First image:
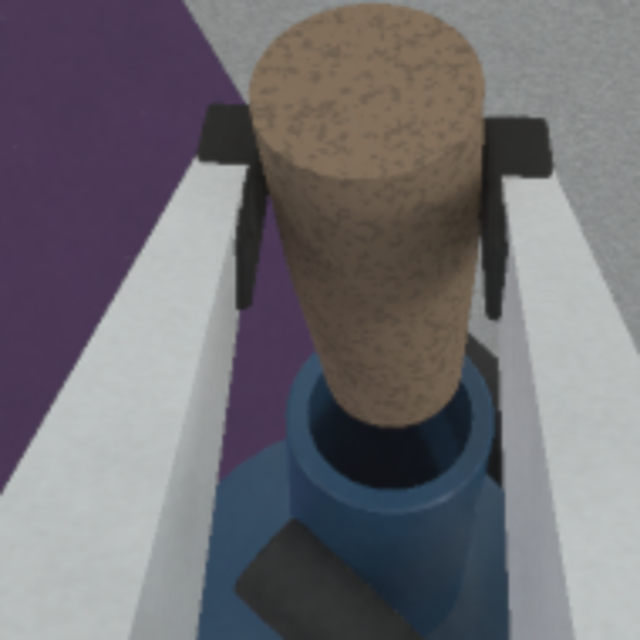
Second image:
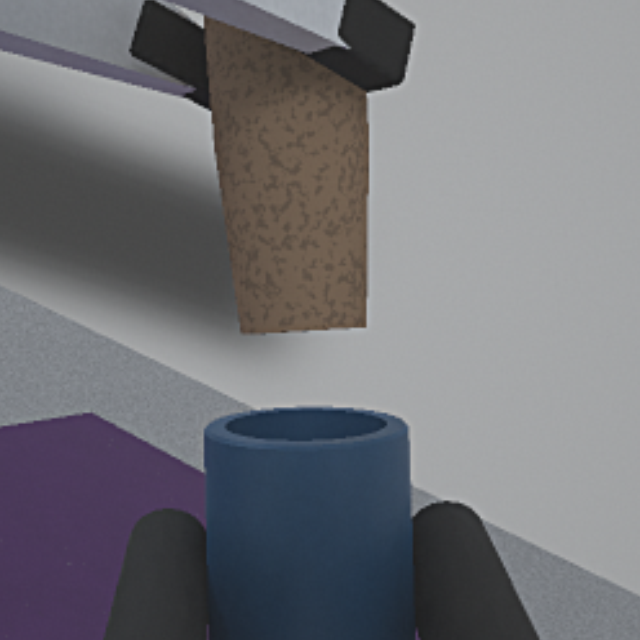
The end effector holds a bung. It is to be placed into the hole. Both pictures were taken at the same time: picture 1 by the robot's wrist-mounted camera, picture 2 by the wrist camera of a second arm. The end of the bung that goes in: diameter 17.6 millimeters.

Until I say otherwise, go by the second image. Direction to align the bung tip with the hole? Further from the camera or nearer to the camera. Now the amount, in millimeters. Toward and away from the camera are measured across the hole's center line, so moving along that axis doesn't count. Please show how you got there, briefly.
The second image: tip at [303, 331], hole at [305, 423]
The first image: tip at [393, 365], hole at [390, 413]
Let g be the gap along the axis, d the offset away from the second image's camera, and s the offset to the right in the second image
s ≈ 0.1 mm
In the second image it looks 10.1 mm out along the axis: 0.98 g + 0.19 d = 10.1
In the first image it looks 0.0 mm across the axis (right is positive): -0.79 d + 0.62 s = 0.0
Solving: g = 10.3 mm, d = 0.1 mm
Final answer: Nearer, 0.1 mm
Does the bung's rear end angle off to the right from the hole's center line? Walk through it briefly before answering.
Tip at [303, 331]
30 mm back along its center line: [286, 68]
If it were straight, that would be at [296, 62]
The difference has a component of 9.9 px to the left
At about 8.84 px/mm, that's 9.9 / 8.84 = 1.1 mm
Its rear end leans asin(1.1 / 30) = 2° that way, so its tip points to the right
Final answer: No
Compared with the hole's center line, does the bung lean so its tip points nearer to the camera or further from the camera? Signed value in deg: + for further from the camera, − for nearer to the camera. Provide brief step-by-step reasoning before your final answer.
Tip at [303, 331]
30 mm back along its center line: [286, 68]
If it were straight, that would be at [296, 62]
The difference has a component of 5.2 px further from the camera
At about 2.03 px/mm, that's 5.2 / 2.03 = 2.6 mm
Its rear end leans asin(2.6 / 30) = 5° that way, so its tip points nearer to the camera
Final answer: -5
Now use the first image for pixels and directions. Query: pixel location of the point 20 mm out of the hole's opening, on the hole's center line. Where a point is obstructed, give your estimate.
[397, 316]
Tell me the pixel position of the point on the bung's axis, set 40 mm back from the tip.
[367, 105]
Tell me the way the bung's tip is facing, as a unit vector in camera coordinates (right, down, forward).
[0.06, 0.63, 0.78]
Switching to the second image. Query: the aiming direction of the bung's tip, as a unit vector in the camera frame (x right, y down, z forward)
[0.06, 0.99, -0.11]
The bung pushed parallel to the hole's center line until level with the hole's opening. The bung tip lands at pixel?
[306, 423]
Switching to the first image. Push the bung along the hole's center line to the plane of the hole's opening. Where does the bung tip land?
[390, 412]
